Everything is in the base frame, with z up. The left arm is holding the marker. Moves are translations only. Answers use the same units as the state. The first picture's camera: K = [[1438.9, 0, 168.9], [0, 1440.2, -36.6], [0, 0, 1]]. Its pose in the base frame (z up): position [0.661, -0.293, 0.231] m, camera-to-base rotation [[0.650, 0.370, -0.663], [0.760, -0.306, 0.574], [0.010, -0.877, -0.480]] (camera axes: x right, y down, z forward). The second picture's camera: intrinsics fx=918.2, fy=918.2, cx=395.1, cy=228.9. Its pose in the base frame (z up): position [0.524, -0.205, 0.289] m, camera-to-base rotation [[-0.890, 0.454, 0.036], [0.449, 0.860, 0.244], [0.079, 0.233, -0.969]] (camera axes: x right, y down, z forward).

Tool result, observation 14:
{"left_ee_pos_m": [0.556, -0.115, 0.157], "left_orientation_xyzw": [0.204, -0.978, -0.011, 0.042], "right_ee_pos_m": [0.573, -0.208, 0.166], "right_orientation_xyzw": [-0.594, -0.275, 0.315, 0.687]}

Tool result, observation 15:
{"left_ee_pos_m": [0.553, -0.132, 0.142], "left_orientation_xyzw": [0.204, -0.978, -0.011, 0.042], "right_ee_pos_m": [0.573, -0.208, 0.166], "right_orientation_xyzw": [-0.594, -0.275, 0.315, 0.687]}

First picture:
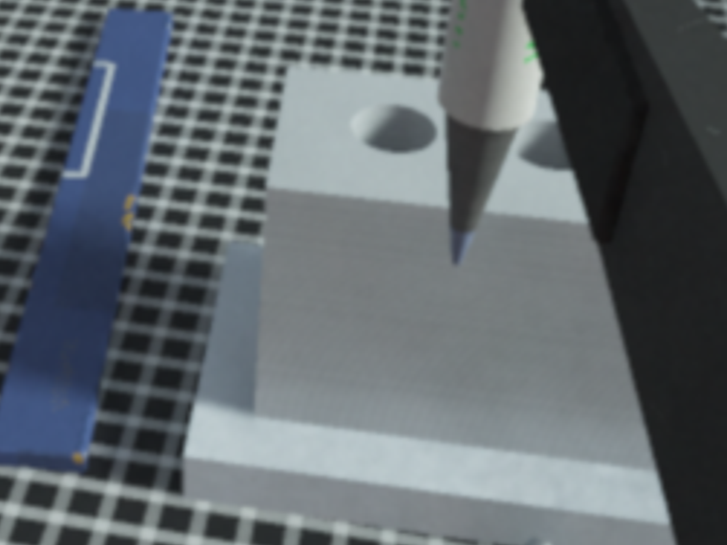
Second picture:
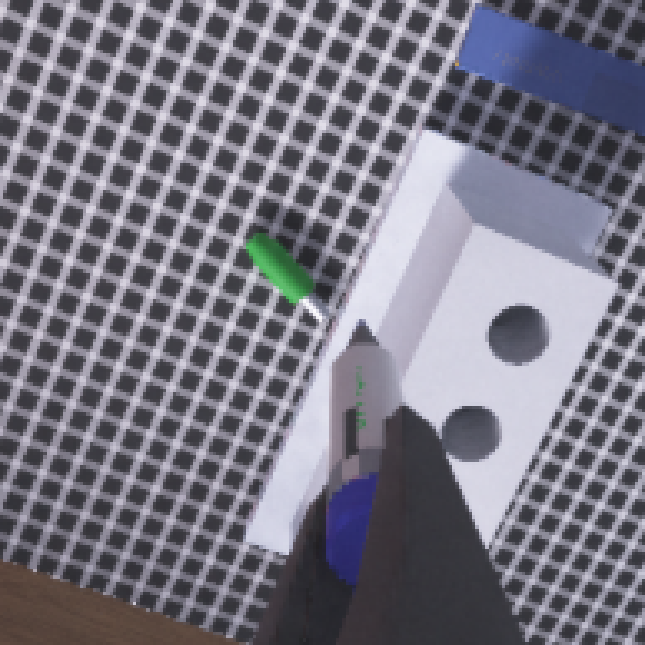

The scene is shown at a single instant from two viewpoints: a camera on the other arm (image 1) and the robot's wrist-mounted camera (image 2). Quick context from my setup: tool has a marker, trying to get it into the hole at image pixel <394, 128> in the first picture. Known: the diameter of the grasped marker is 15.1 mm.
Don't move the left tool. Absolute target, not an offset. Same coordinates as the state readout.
[0.553, -0.132, 0.142]
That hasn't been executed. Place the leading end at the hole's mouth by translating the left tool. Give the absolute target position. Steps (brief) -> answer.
Now at [0.553, -0.132, 0.142]
Move by [-0.034, 0.023, -0.001]
x: 0.553 - 0.034 = 0.519
y: -0.132 + 0.023 = -0.109
z: 0.142 - 0.001 = 0.141
=> [0.519, -0.109, 0.141]
